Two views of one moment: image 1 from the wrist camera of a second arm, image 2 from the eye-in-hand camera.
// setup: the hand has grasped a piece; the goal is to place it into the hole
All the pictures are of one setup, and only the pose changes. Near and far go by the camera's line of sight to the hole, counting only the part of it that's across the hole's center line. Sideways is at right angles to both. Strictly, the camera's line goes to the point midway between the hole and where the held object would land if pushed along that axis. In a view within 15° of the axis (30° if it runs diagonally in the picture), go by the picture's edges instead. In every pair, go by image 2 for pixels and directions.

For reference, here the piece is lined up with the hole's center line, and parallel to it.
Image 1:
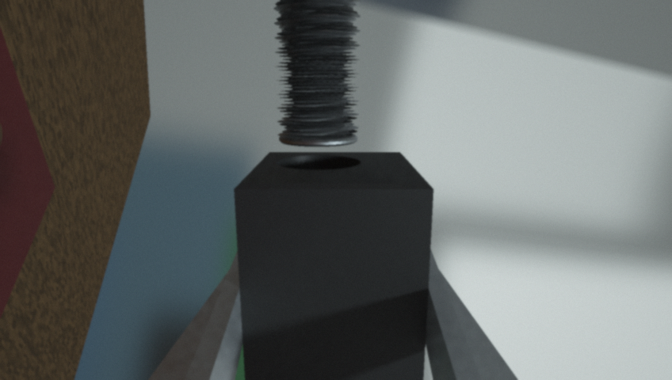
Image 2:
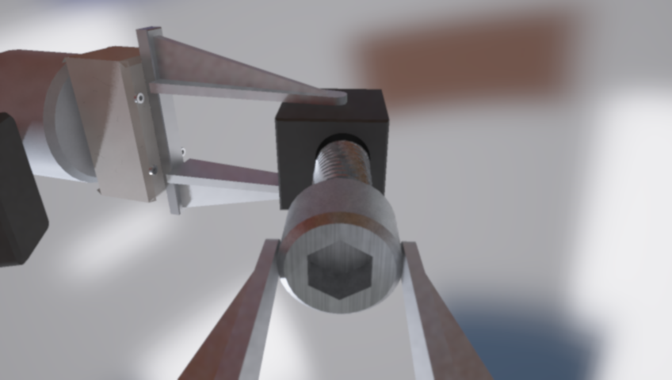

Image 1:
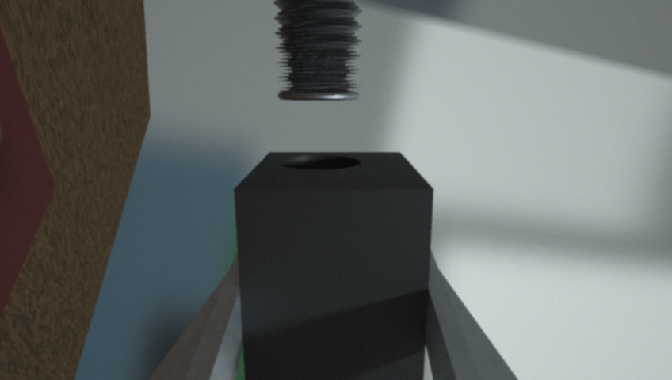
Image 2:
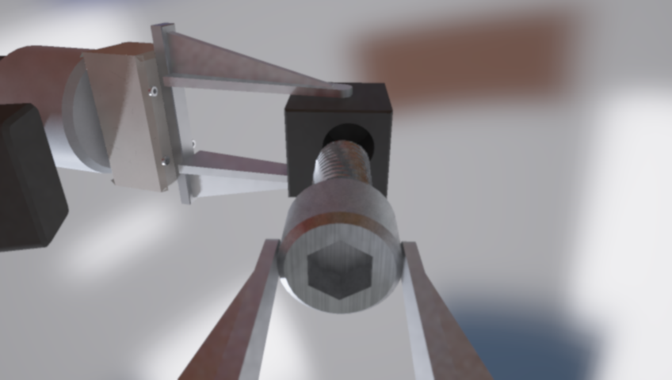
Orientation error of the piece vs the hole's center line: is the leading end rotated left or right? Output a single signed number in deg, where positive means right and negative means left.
0
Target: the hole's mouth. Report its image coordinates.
x=348, y=148
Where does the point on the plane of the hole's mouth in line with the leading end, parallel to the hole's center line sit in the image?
x=343, y=148

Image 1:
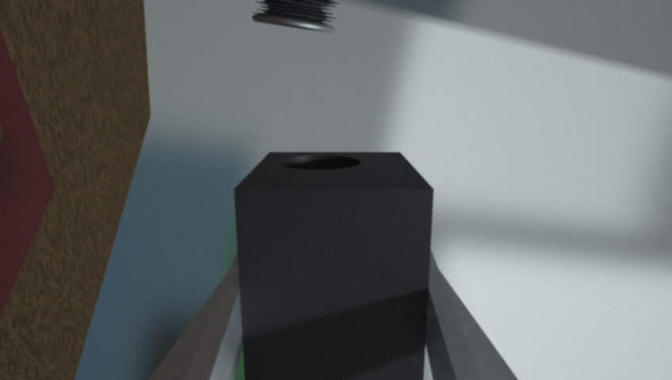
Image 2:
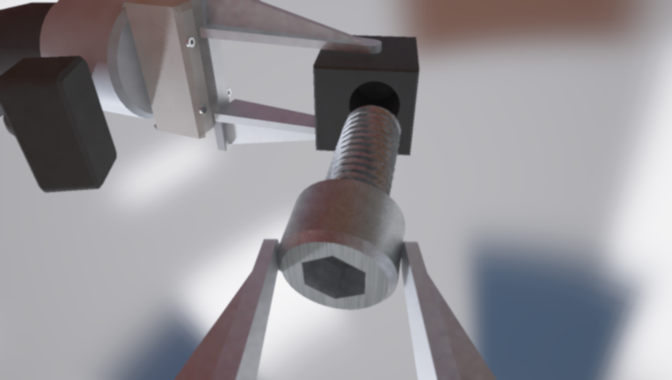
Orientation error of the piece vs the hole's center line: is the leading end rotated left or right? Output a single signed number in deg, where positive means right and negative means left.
5
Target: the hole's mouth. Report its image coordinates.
x=374, y=105
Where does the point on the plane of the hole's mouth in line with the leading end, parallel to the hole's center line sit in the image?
x=376, y=93

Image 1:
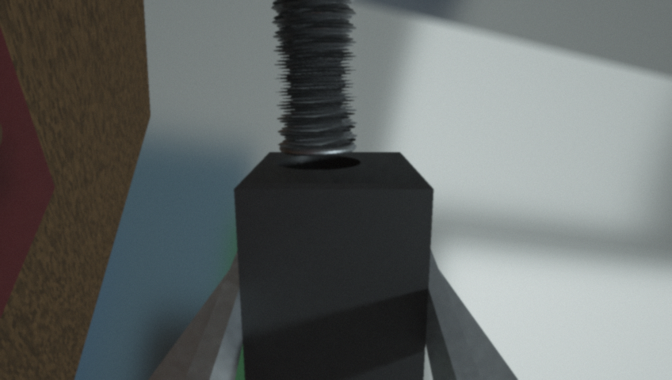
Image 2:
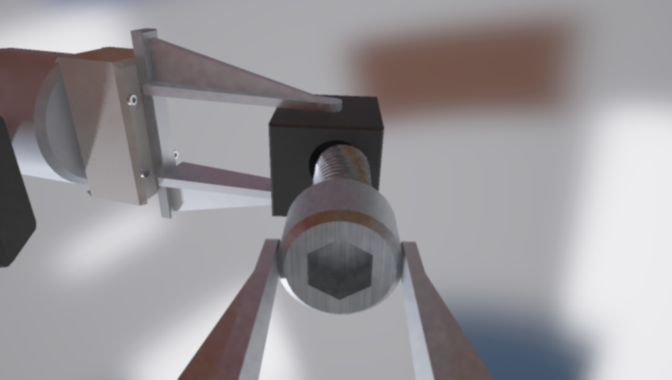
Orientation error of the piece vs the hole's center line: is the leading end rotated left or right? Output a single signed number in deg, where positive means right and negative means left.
0
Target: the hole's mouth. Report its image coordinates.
x=336, y=166
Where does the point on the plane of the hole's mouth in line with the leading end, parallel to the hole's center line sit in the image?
x=342, y=166

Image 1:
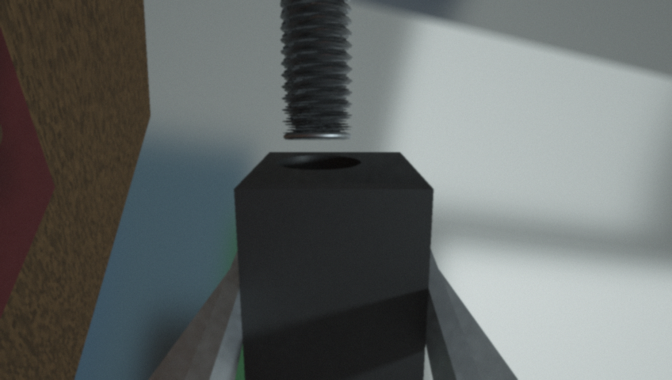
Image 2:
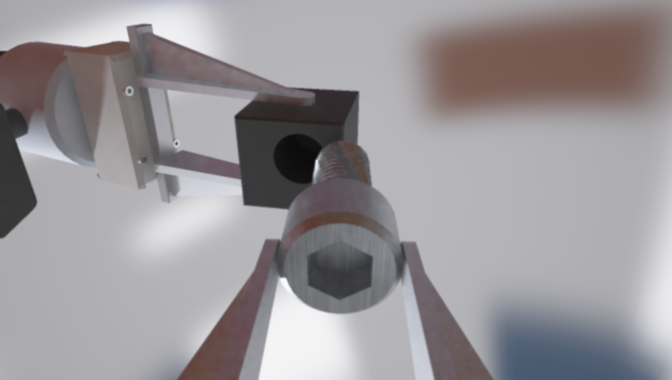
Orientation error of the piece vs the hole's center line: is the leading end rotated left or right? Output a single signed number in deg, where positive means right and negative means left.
-7
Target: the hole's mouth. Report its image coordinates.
x=299, y=159
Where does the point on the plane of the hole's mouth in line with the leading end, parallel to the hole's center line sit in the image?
x=344, y=160
